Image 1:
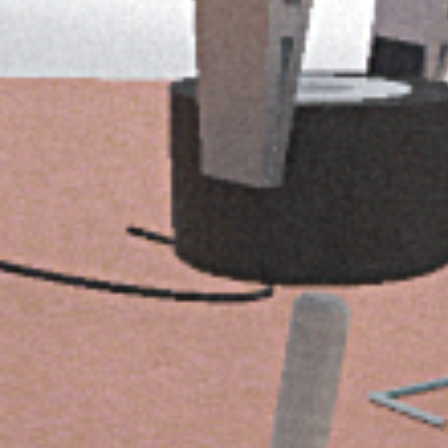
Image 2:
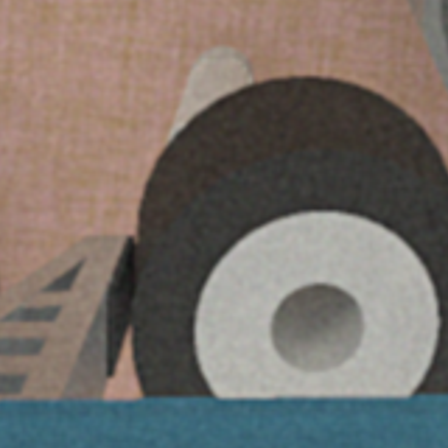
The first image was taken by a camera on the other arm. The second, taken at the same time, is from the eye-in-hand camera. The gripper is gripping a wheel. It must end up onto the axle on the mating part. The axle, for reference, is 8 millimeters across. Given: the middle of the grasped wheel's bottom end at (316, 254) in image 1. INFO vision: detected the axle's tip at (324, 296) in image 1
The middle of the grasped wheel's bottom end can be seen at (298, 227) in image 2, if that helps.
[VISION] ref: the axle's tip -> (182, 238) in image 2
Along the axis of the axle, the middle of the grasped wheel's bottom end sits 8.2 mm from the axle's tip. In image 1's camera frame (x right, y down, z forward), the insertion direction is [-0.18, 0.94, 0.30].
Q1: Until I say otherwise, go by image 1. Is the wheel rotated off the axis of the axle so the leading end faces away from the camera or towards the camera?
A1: Away

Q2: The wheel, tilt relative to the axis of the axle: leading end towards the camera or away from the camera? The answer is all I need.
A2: Away

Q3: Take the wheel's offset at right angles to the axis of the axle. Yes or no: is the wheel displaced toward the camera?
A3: Yes

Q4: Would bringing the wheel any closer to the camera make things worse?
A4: Yes

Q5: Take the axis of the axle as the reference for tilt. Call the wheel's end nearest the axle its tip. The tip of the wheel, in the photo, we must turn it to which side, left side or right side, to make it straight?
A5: left

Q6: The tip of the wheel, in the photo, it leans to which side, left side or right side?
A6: right
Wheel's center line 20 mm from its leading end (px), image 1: (316, 90)
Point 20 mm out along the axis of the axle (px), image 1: (349, 148)
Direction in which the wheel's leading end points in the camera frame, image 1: [-0.02, 0.94, 0.34]
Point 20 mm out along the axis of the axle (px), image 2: (165, 306)
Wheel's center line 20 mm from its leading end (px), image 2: (317, 325)
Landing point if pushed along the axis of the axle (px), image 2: (298, 204)
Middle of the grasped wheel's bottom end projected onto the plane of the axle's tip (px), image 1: (305, 317)

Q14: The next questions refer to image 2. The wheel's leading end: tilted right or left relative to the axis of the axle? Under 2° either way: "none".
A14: Left

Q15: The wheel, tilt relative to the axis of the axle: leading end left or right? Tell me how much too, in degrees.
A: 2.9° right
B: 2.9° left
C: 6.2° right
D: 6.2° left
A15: D

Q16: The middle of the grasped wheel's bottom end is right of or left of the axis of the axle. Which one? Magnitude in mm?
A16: Right, 13 mm

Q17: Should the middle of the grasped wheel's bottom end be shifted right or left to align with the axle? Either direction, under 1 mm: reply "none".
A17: Left
